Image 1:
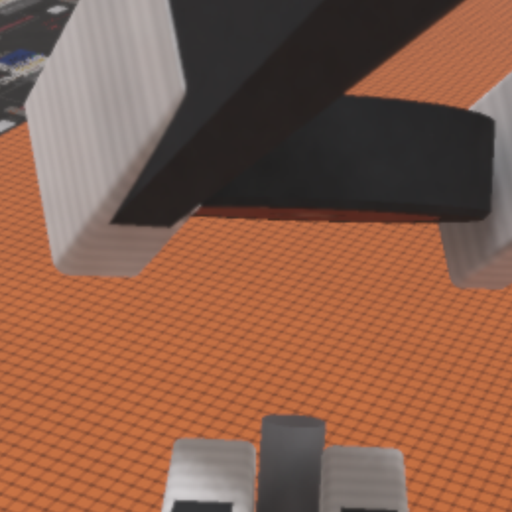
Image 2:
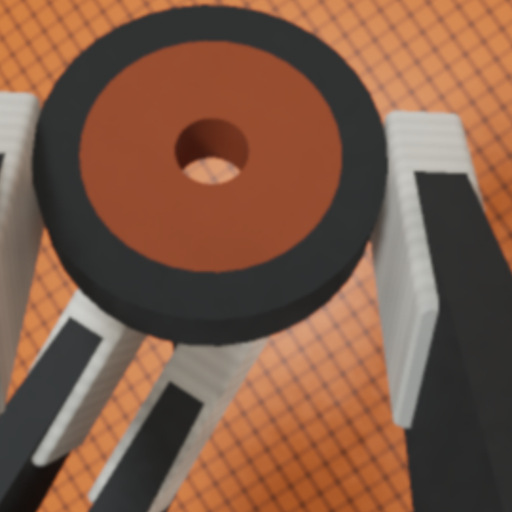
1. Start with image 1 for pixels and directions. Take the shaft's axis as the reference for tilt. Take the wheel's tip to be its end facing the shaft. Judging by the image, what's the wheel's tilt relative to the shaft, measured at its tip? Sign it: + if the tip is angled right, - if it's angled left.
4°
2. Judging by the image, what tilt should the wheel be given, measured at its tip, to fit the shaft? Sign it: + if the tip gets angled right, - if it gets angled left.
-4°
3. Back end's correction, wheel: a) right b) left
a
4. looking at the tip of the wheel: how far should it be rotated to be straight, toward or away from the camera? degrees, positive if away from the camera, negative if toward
+3°
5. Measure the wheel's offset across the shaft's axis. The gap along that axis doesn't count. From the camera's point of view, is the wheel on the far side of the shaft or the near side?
The far side
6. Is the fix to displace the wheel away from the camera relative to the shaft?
No
